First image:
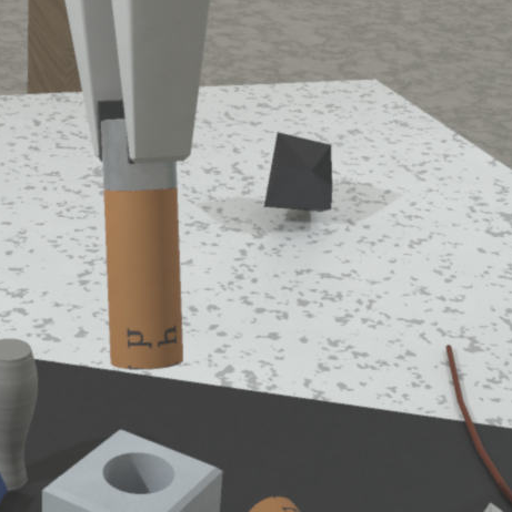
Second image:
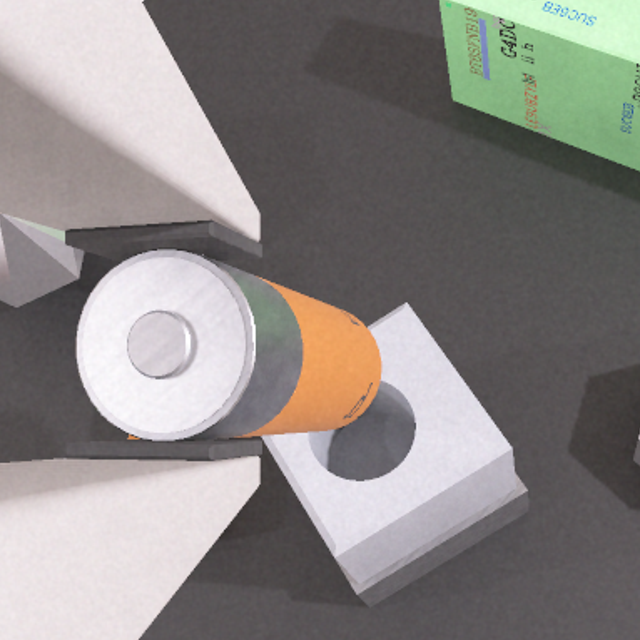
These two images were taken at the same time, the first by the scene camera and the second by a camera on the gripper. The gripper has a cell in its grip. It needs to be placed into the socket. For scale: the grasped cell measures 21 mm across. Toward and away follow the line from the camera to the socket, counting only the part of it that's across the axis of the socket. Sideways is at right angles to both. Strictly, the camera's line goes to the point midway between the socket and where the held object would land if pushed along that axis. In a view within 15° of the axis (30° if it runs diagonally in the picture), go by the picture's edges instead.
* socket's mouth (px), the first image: [138, 472]
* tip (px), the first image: [146, 362]
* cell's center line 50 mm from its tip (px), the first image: [140, 189]
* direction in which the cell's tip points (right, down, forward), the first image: [0.04, 1.00, 0.06]
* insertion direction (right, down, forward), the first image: [-0.04, 0.93, 0.36]
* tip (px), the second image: [319, 368]
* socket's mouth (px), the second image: [361, 428]
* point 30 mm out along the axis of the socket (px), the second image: [334, 377]
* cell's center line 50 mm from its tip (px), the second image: [222, 354]
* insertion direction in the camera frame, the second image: [0.29, 0.31, 0.91]
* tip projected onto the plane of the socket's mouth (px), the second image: [354, 432]
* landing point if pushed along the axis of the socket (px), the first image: [141, 470]
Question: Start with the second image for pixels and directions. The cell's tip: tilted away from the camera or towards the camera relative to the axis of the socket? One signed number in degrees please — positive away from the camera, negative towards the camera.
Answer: 15
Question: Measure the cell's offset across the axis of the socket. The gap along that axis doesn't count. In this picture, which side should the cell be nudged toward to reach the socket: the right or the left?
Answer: It should be nudged toward the right.
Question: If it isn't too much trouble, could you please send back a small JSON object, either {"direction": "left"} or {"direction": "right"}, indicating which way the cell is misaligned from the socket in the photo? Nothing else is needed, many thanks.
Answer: {"direction": "left"}
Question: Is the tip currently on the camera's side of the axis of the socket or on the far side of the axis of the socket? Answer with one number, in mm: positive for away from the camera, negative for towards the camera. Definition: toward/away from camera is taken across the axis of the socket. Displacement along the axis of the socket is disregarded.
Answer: 0
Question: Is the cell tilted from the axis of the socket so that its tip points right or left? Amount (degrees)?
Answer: right, 11°
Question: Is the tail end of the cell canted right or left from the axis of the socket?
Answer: left
